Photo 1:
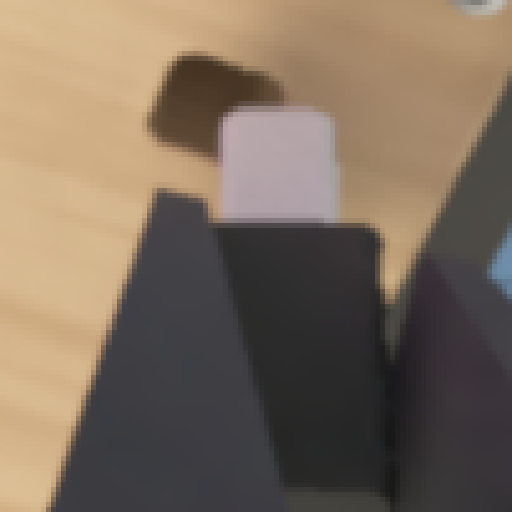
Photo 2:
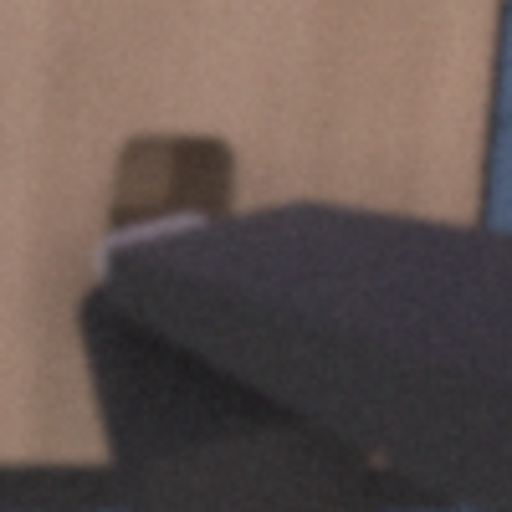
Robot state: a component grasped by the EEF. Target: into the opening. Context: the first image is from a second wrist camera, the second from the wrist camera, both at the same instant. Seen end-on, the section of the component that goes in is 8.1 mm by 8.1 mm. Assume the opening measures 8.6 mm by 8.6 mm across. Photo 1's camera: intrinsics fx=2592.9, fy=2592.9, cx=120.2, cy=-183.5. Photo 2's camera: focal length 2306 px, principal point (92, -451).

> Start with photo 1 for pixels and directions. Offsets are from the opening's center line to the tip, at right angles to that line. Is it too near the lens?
No
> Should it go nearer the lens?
Yes
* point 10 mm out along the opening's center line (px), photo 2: (219, 242)
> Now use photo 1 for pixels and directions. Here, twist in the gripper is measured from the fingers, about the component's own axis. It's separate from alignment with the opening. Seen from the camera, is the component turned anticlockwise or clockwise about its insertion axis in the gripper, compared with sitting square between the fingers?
Anticlockwise
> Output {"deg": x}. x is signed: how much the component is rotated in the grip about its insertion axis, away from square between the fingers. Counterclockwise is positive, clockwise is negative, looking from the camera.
{"deg": 13}
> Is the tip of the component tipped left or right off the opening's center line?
left
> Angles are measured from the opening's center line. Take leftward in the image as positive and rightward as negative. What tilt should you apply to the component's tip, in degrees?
-4°
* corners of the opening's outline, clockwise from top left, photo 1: (179, 47), (292, 85), (250, 174), (140, 136)
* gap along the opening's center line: 0.0009 m
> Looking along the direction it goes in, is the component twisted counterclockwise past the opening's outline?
Yes.
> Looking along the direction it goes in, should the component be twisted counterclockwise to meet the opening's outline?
No.
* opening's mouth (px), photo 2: (173, 199)
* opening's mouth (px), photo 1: (215, 111)
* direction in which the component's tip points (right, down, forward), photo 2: [-0.14, -0.10, 0.99]
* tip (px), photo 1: (277, 147)
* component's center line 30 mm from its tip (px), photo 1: (283, 486)
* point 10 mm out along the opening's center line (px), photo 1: (205, 197)
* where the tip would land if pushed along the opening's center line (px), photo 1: (277, 140)
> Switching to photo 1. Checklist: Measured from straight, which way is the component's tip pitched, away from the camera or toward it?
The tip is pitched 8° toward the camera.
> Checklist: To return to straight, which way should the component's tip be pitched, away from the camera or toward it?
The tip should be pitched 8° away from the camera.
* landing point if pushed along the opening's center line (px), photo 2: (157, 273)
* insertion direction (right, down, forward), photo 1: [0.10, -0.50, 0.86]
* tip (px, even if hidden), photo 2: (161, 277)
